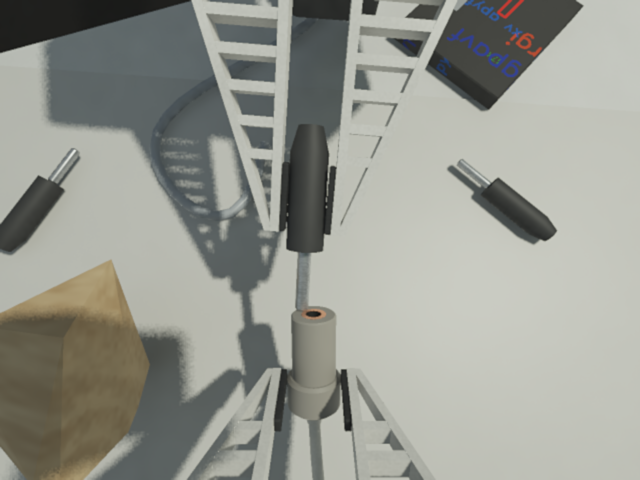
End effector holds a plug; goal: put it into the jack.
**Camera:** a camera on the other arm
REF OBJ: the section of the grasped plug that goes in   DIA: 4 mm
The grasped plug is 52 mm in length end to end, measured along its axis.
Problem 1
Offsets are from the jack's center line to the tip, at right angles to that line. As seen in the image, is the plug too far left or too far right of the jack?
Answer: Too far left
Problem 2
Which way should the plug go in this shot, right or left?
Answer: It should go right.
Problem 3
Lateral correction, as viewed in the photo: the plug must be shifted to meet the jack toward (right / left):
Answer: Right
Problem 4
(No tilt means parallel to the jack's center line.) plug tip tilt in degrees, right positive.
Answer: -4
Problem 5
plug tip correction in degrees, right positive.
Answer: 4
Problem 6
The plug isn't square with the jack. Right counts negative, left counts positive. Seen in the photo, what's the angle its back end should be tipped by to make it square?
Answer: 4°
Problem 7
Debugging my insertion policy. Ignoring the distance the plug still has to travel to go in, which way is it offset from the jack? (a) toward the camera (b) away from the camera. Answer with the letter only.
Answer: b
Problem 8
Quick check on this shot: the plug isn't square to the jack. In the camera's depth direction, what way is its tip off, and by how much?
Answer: Toward the camera, 3°
